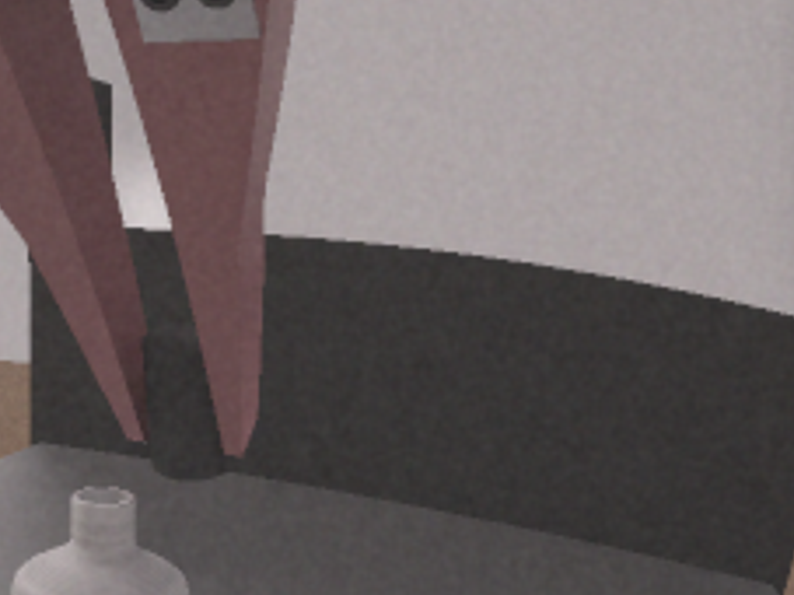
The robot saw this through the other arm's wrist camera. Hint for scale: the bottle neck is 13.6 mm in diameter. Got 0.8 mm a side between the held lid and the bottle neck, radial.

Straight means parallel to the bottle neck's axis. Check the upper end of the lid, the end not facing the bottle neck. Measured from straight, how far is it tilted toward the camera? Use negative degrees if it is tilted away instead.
12°
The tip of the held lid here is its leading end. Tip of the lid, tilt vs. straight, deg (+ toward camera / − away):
-12°
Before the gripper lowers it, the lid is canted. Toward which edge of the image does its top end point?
Left
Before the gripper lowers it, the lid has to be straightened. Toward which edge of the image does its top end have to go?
Right
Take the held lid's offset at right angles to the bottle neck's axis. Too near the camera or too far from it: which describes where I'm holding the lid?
Too far from it.
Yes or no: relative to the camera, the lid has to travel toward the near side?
Yes
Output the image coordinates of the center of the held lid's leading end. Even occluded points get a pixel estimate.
(193, 462)
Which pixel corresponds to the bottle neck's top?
(103, 496)
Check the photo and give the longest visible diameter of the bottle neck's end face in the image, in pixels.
64
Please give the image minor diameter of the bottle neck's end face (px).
19
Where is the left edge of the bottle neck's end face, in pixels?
(72, 494)
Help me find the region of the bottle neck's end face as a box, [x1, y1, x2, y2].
[71, 487, 135, 505]
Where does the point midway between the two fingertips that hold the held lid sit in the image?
(193, 433)
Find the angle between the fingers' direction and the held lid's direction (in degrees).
20
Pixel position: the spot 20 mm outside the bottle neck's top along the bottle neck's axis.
(106, 403)
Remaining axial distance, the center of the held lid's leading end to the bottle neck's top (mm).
3.2 mm
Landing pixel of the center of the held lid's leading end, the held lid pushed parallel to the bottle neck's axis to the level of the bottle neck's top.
(192, 475)
